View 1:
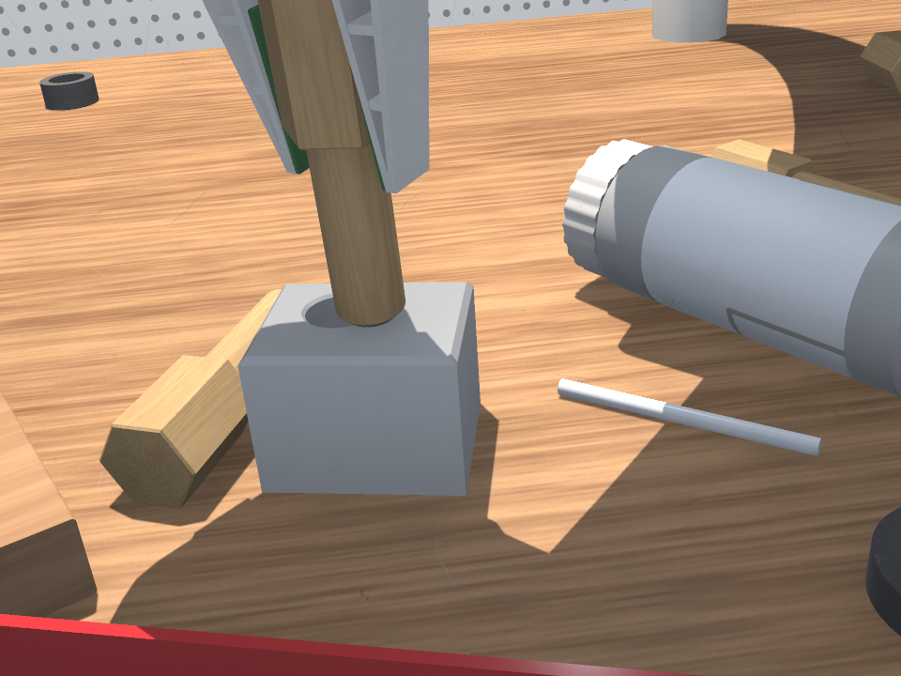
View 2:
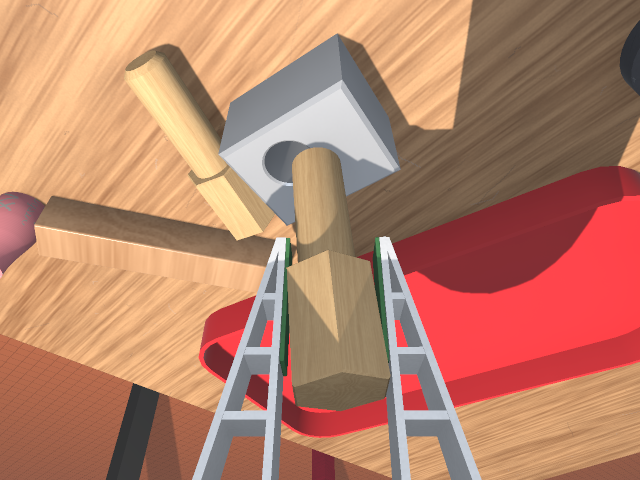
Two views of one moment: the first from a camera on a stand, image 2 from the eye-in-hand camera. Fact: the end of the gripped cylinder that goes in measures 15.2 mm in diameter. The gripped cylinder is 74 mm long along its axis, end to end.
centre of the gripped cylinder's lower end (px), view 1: (371, 312)
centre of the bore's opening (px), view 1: (341, 309)
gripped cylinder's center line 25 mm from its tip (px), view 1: (355, 210)
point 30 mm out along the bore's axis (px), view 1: (324, 180)
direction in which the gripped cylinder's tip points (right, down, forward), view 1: [0.09, 0.81, 0.58]
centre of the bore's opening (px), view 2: (290, 164)
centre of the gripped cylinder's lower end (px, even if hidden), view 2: (315, 162)
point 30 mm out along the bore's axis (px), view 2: (286, 229)
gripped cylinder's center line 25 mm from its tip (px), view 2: (322, 222)
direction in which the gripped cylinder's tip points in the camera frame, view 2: [-0.08, -0.78, 0.62]
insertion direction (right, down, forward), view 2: [-0.02, -0.71, 0.71]
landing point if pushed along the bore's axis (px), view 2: (315, 160)
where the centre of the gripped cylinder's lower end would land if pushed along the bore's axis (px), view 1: (372, 315)
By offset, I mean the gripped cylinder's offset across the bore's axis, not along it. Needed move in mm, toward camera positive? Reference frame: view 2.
-1.6 mm
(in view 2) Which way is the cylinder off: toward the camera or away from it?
Toward the camera, 1.6 mm.
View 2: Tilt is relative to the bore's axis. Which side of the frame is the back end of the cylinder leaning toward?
Right
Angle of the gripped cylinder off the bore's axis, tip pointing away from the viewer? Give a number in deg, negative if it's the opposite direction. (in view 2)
-6.3
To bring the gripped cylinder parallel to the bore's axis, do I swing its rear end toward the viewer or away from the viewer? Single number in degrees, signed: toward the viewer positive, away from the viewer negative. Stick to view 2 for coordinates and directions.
6.3
